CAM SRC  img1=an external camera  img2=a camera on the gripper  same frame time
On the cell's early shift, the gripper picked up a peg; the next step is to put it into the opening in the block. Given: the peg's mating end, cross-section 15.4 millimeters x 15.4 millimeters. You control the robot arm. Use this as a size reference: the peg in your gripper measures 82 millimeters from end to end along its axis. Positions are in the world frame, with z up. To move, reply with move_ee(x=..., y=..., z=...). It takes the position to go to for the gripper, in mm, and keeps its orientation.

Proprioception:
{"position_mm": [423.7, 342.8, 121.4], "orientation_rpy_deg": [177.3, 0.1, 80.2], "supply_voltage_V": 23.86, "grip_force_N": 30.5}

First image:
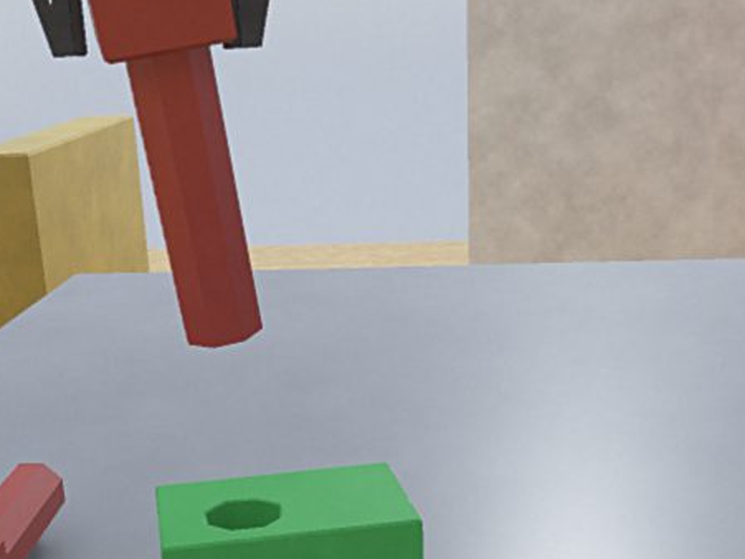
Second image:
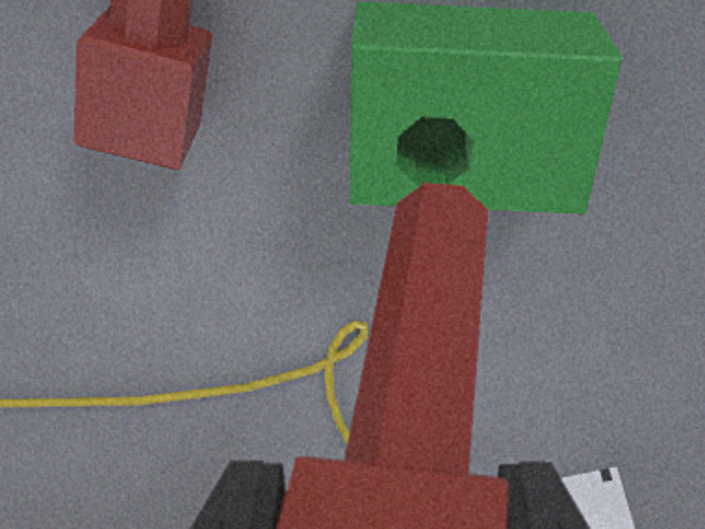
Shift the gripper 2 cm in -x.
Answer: move_ee(x=403.7, y=342.8, z=121.4)
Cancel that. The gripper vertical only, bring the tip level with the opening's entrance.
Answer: move_ee(x=423.7, y=342.8, z=83.3)
